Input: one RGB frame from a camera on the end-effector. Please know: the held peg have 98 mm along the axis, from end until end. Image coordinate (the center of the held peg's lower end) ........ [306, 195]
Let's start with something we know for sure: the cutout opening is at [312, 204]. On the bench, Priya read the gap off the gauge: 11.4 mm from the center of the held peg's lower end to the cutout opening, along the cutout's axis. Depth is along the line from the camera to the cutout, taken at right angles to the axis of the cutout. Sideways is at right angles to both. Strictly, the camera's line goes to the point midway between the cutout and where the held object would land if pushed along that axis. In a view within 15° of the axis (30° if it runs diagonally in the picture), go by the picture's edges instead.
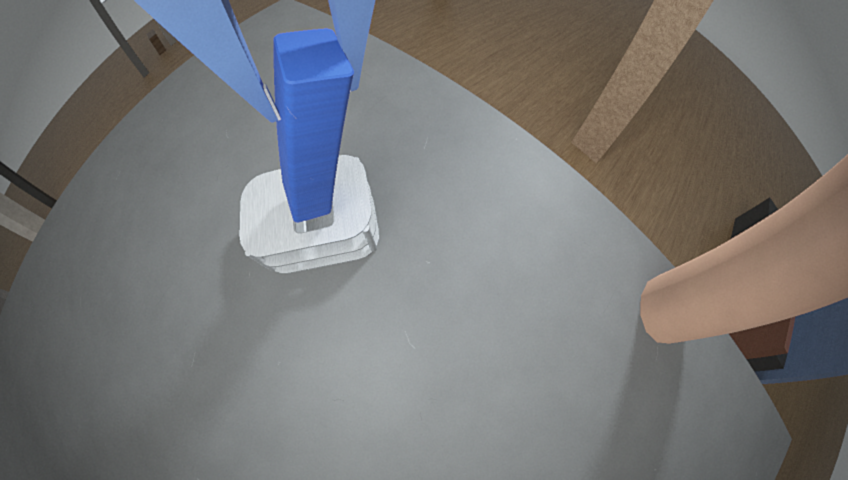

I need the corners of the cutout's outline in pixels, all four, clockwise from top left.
[293, 186], [329, 178], [333, 225], [295, 233]

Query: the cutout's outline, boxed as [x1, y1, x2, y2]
[293, 178, 333, 233]

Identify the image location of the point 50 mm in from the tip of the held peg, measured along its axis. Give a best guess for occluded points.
[306, 139]

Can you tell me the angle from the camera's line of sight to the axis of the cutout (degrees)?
32°

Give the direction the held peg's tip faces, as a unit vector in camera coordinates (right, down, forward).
[-0.31, 0.39, 0.87]

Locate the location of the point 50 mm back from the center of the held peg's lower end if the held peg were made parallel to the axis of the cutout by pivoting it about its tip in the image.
[273, 144]

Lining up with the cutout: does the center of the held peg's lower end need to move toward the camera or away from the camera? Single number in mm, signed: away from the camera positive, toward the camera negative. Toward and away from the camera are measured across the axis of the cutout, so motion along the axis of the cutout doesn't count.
-0.4

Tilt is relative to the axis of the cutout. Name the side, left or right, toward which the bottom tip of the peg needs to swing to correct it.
right

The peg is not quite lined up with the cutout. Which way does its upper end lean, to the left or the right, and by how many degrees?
To the right, 16°

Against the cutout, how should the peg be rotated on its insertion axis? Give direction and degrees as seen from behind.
Clockwise 13°

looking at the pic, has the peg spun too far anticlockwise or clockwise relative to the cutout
anticlockwise
